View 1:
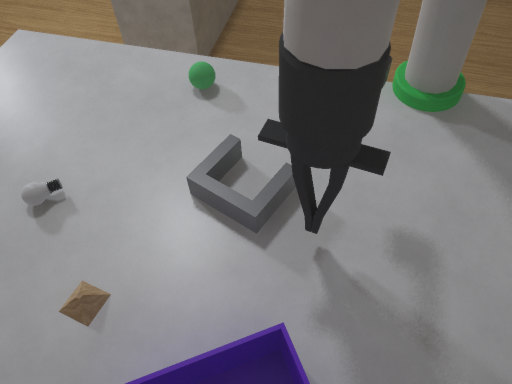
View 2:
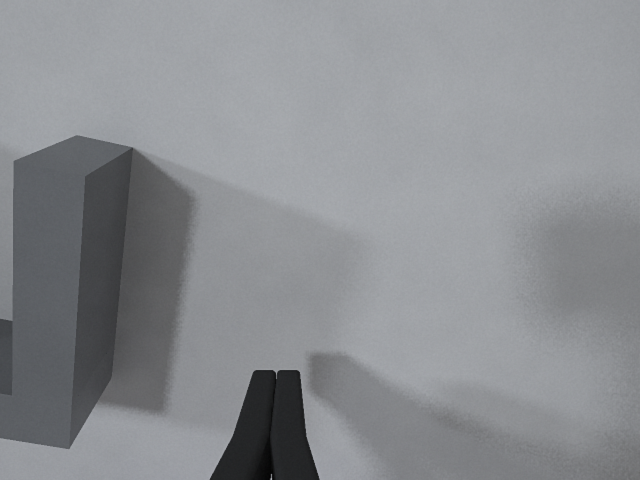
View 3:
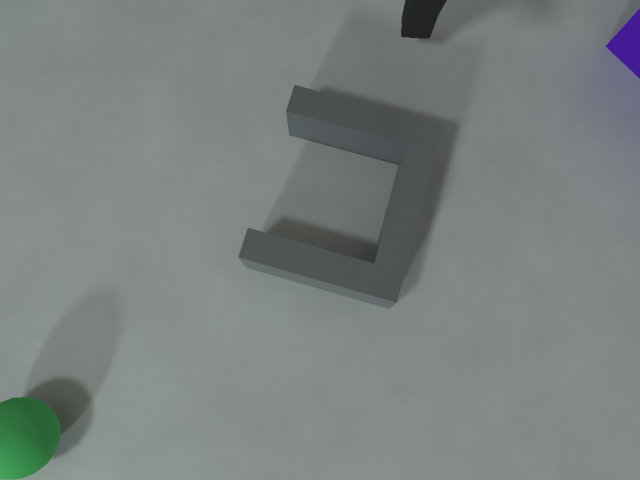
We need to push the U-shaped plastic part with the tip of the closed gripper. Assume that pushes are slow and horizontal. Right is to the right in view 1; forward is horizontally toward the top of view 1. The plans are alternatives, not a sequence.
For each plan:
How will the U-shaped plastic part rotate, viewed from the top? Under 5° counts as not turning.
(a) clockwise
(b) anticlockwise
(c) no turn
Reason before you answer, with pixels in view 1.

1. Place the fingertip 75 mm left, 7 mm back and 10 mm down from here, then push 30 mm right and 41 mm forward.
Center of mass: [237, 186]
Path: [238, 238] to [267, 204]
Looking along the push, its line passes 42 mm right of the center of mass.
Pushing on the right turns it counterclockwise.
Answer: b

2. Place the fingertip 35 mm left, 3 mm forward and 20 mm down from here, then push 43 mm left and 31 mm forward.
Center of mass: [237, 186]
Path: [278, 235] to [238, 211]
Looking along the push, its line passes 21 mm left of the center of mass.
Pushing on the left turns it clockwise.
Answer: a

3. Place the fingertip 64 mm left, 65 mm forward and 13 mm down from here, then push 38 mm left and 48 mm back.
Center of mass: [237, 186]
Path: [250, 184] to [214, 221]
Looking along the push, its line passes 8 mm left of the center of mass.
Pushing on the left turns it clockwise.
Answer: a

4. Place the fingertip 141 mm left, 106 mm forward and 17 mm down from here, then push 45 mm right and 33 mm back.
Center of mass: [237, 186]
Path: [185, 160] to [222, 181]
The line of the push goes through the center of mass.
That leaves almost no lever to turn it.
Answer: c

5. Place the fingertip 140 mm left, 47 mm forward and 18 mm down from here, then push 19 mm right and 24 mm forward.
Center of mass: [237, 186]
Path: [182, 201] to [200, 184]
Looking along the push, its line passes 40 mm left of the center of mass.
Pushing on the left turns it clockwise.
Answer: a

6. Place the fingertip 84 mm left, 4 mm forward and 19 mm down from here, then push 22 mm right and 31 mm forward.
Center of mass: [237, 186]
Path: [231, 234] to [253, 209]
Looking along the push, its line passes 29 mm right of the center of mass.
Pushing on the right turns it counterclockwise.
Answer: b

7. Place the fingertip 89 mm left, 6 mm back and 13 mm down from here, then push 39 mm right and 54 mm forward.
Center of mass: [237, 186]
Path: [225, 240] to [263, 196]
Looking along the push, its line passes 31 mm right of the center of mass.
Pushing on the right turns it counterclockwise.
Answer: b

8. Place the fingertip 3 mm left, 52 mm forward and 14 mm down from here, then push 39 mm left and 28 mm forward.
Center of mass: [237, 186]
Path: [306, 192] to [270, 173]
Looking along the push, its line passes 37 mm right of the center of mass.
Pushing on the right turns it counterclockwise.
Answer: b
